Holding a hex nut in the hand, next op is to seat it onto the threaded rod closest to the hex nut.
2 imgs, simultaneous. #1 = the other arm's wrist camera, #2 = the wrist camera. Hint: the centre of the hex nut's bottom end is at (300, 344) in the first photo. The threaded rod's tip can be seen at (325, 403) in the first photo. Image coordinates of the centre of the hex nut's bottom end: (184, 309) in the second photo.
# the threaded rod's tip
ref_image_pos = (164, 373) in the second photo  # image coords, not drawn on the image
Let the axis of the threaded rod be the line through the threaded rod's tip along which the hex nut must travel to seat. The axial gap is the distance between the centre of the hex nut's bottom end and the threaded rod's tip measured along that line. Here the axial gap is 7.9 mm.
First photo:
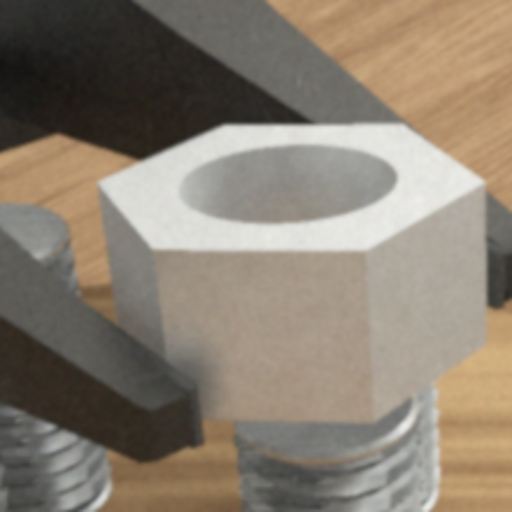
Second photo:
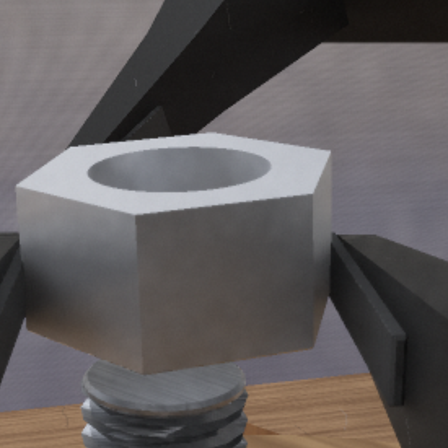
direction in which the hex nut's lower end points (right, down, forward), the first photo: [0.04, 0.85, 0.53]
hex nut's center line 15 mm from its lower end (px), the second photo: (179, 185)

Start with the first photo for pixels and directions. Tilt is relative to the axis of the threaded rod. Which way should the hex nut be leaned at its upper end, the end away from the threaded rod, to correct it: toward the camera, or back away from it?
Toward the camera

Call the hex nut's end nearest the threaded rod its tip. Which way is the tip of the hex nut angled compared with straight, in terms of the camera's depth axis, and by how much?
Toward the camera, 3°
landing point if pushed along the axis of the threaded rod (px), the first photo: (306, 411)

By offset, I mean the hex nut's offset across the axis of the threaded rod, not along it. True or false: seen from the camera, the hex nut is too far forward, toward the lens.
True

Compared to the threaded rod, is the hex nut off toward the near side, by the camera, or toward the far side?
Toward the near side, 1 mm.
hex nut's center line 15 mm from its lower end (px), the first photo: (289, 202)

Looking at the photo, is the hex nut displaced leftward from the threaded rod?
Yes

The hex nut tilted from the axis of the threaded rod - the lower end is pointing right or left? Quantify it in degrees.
0°
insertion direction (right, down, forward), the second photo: [0.01, 0.98, 0.21]
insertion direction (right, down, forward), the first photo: [0.04, 0.81, 0.58]
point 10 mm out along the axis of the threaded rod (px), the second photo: (163, 292)
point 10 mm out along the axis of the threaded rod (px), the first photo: (318, 318)
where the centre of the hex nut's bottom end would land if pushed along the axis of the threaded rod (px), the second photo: (184, 373)

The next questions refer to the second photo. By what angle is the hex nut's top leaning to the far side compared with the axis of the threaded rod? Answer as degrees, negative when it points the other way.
-3

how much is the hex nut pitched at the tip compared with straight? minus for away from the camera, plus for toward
-3°

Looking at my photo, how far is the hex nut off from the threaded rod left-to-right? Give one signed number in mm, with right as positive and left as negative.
+2 mm

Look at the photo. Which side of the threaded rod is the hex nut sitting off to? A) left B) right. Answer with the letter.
B
